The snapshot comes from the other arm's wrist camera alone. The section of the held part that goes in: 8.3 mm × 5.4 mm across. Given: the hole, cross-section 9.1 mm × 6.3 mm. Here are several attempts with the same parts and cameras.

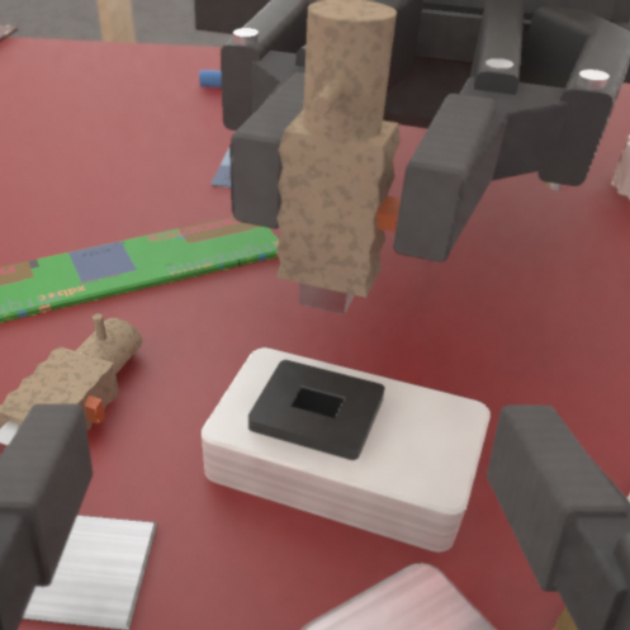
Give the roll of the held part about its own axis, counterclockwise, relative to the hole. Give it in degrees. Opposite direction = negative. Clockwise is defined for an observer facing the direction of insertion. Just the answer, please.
0.0

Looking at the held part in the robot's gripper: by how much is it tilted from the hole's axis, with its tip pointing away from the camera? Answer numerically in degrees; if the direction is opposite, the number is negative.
0.0

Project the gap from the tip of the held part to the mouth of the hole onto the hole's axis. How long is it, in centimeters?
2.4 cm

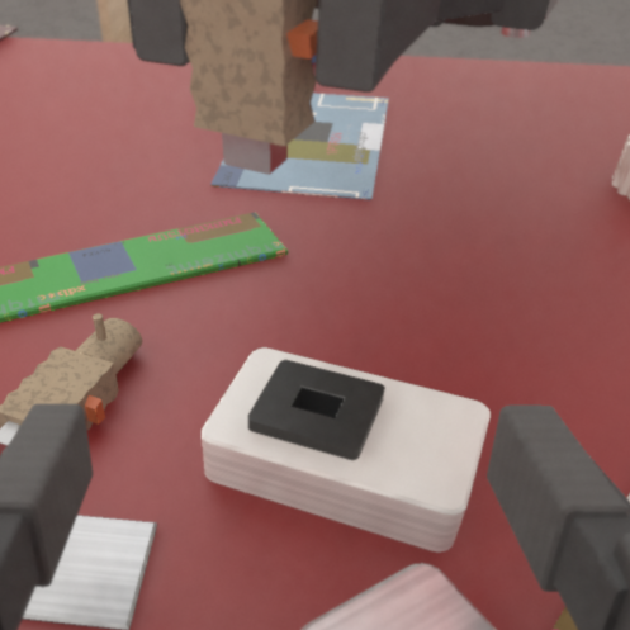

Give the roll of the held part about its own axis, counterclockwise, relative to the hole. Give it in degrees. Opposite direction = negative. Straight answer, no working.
-8.5

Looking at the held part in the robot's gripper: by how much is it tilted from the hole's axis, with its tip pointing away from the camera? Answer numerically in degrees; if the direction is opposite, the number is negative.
0.6

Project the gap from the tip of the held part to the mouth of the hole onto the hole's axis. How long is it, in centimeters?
4.7 cm

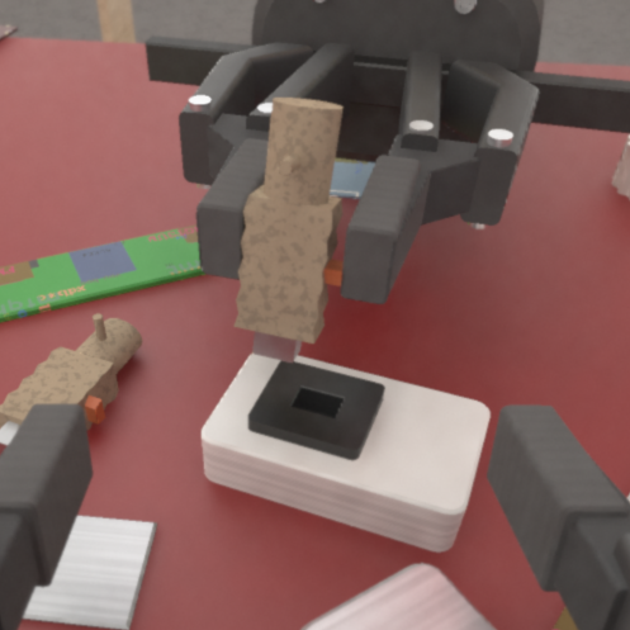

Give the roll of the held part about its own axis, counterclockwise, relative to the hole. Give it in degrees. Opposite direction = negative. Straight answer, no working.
4.7

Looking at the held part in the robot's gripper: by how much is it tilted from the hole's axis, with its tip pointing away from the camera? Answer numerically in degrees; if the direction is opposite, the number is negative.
-13.1

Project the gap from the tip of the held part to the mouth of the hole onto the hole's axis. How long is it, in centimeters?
0.8 cm

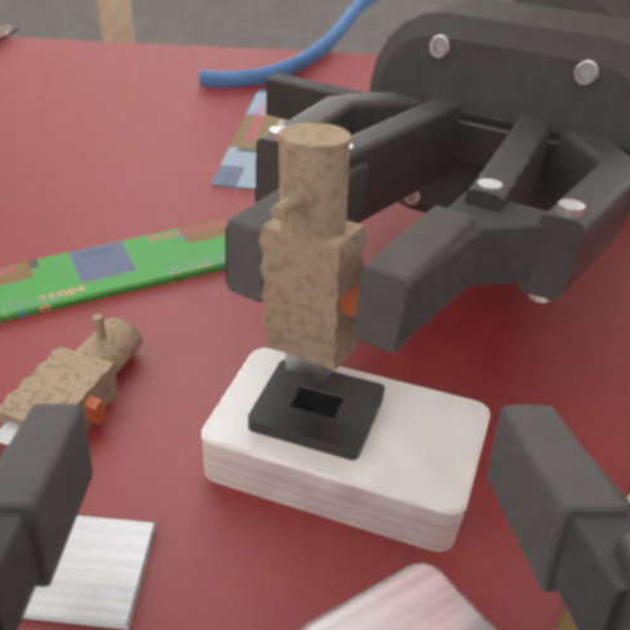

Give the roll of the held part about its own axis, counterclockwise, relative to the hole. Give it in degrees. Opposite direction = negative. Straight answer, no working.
-12.3

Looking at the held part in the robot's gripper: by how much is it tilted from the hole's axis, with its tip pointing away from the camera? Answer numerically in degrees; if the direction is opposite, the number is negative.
-2.1

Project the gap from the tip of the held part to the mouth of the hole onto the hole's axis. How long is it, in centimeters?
0.7 cm

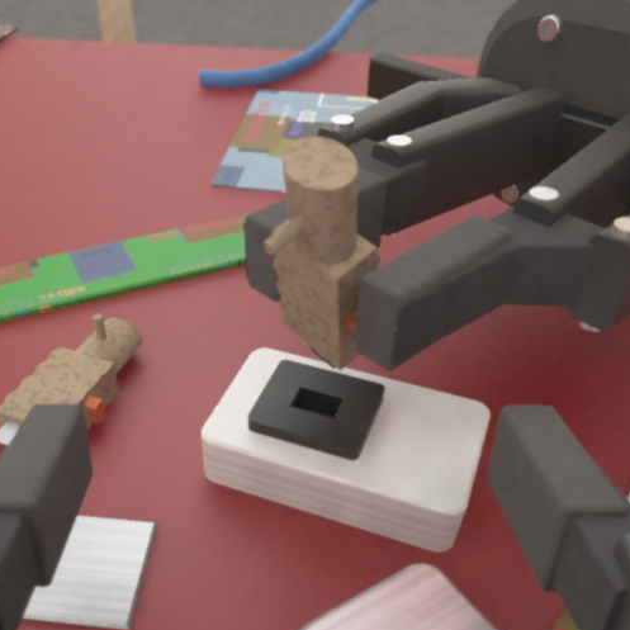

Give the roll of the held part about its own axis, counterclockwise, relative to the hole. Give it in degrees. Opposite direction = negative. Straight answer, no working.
-27.1

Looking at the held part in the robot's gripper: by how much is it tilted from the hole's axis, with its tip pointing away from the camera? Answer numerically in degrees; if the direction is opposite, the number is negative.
17.5

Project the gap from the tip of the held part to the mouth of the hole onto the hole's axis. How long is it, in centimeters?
1.0 cm

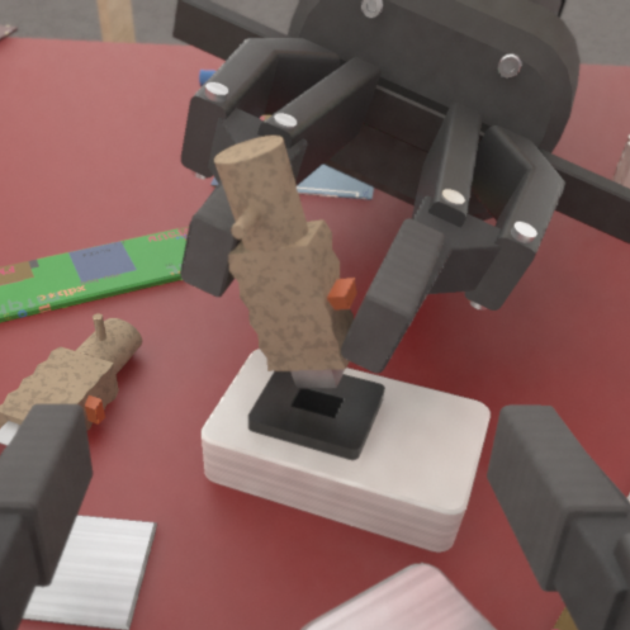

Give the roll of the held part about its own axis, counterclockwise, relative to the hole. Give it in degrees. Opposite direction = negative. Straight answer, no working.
0.1

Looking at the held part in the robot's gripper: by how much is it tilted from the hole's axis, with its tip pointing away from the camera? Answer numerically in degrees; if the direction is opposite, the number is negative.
-4.5

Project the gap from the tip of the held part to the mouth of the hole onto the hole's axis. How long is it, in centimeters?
0.7 cm

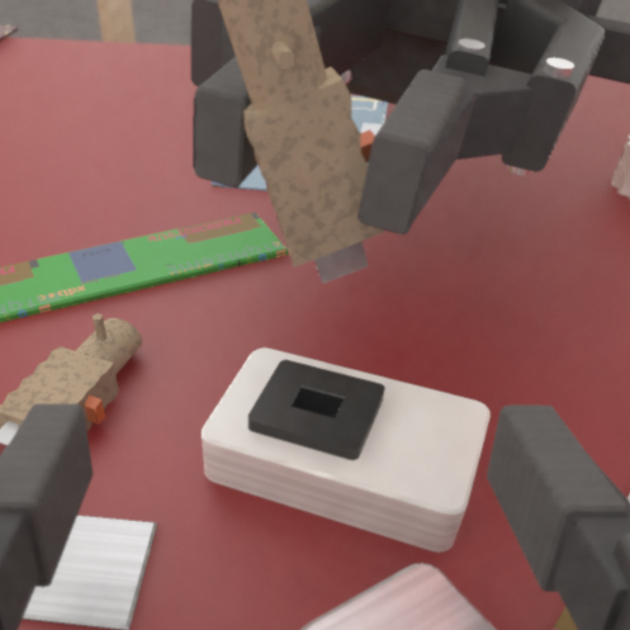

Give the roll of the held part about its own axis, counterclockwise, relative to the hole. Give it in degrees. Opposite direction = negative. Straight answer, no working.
29.6

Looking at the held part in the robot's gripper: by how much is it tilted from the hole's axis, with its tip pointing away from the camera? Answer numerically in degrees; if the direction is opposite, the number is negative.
-2.4

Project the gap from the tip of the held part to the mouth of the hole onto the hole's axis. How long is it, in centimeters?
2.8 cm

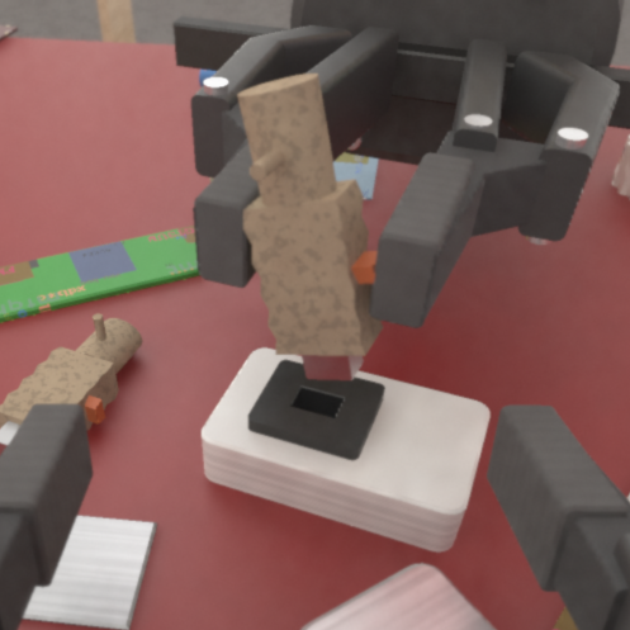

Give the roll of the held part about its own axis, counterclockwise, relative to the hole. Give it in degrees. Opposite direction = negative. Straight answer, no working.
-2.6

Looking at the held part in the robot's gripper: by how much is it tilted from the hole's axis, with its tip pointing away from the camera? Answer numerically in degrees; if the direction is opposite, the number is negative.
-10.1

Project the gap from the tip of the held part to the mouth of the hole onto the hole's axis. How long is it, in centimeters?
1.8 cm
